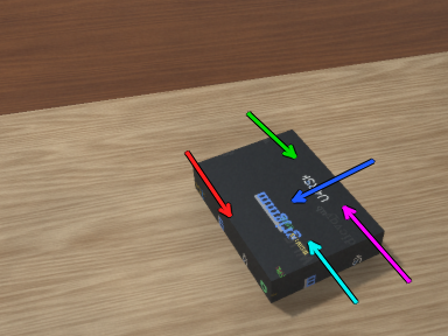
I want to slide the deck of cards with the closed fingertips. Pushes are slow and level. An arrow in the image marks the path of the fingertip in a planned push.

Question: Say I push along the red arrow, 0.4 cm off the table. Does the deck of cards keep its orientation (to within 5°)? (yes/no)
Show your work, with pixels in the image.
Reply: The push goes from (187, 152) to (229, 215).
In the image, it goes mostly down.
The center of mass is at (282, 207). Projected to the push's height, it's at (282, 213).
The push's line passes left of the center of mass.
Pushing down, left of the center of mass, turns it counterclockwise.
Answer: no
